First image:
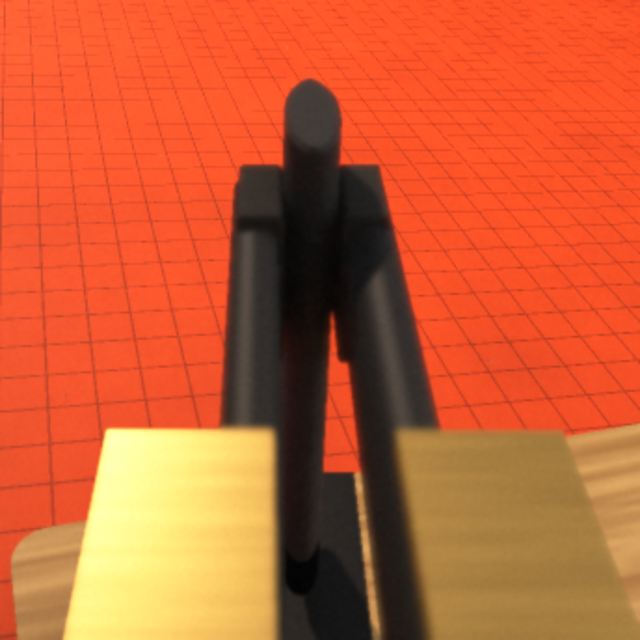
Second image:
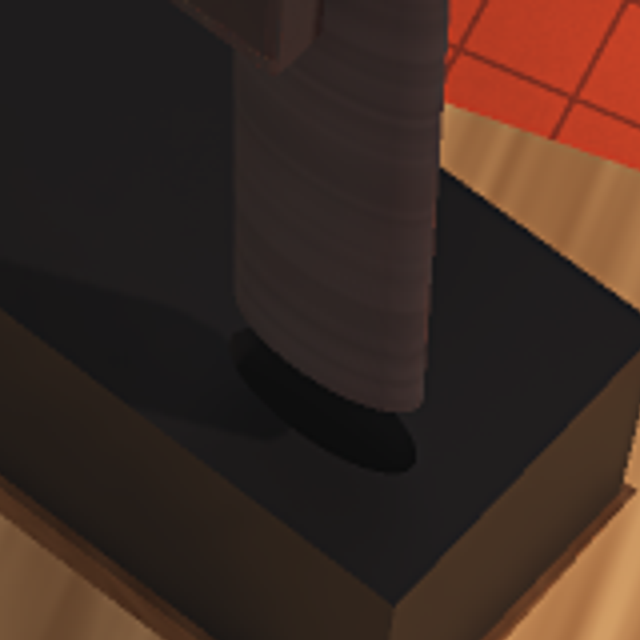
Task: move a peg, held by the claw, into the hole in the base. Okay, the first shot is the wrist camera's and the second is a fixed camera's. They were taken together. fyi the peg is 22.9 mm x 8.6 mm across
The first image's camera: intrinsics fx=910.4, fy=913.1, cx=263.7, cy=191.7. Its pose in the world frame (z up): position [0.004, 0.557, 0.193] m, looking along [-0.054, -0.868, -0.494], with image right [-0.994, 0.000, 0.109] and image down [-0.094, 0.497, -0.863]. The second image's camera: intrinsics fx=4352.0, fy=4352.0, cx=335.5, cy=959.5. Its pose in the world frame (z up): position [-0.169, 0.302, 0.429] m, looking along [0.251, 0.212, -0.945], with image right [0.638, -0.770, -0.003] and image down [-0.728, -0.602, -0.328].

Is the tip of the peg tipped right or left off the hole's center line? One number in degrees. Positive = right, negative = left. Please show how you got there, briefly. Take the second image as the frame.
Tip at [328, 347]
30 mm back along its center line: [334, 162]
If it were straight, that would be at [349, 172]
The difference has a component of 16.1 px left
At about 10.91 px/mm, that's 16.1 / 10.91 = 1.5 mm
Its rear end leans asin(1.5 / 30) = 3° that way, so its tip points right
=> 3

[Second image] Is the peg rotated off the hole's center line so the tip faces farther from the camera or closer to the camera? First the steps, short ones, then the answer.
Tip at [328, 347]
30 mm back along its center line: [334, 162]
If it were straight, that would be at [349, 172]
The difference has a component of 8.7 px farther from the camera
At about 9.14 px/mm, that's 8.7 / 9.14 = 1.0 mm
Its rear end leans asin(1.0 / 30) = 2° that way, so its tip points closer to the camera
=> closer
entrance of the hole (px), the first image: [298, 546]
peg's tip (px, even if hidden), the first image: [299, 514]
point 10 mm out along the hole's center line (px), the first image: [299, 513]
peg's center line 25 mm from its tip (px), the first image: [302, 428]
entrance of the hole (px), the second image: [322, 400]
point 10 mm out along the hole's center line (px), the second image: [328, 347]
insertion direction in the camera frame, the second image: [-0.07, 0.41, 0.91]
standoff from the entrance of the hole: 9.9 mm
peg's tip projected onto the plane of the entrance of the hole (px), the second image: [321, 400]
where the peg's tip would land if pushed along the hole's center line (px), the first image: [298, 547]

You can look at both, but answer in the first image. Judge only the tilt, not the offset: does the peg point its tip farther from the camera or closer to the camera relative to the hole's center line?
farther

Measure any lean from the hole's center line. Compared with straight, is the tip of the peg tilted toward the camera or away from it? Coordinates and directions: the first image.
The tip is tilted 3° away from the camera.
